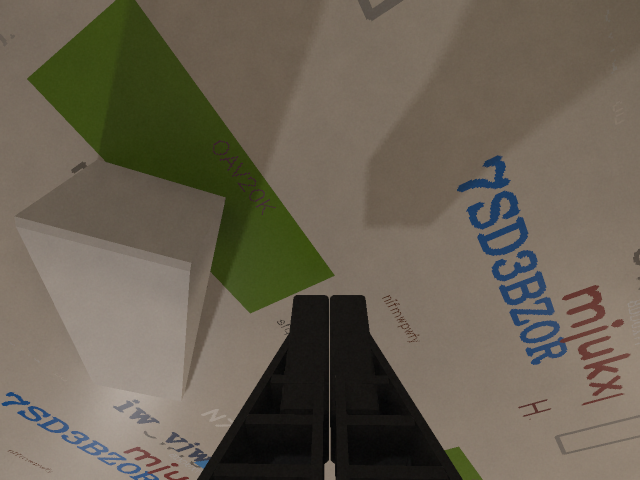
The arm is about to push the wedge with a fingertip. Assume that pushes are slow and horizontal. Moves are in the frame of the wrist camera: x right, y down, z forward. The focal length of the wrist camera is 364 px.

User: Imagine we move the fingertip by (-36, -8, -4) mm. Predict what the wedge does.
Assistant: It slides, and turns counterclockwise by about 20° (seen from above).
